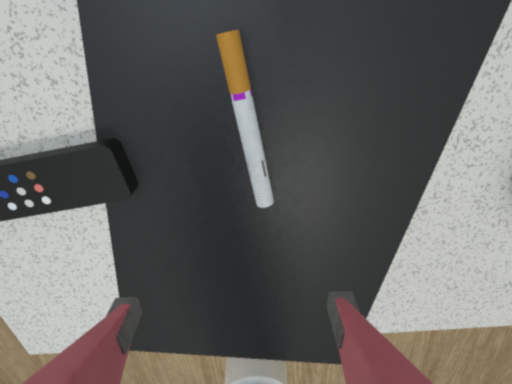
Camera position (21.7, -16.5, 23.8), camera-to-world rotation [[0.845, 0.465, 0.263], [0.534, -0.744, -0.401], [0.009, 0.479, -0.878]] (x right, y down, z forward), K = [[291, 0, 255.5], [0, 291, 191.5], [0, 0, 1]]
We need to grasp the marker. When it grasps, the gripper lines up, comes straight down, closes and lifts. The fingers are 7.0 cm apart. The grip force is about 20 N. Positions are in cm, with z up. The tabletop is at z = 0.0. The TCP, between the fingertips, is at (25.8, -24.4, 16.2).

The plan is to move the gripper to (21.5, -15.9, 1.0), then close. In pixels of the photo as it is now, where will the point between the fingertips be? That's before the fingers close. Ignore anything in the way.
(254, 22)

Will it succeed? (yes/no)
no
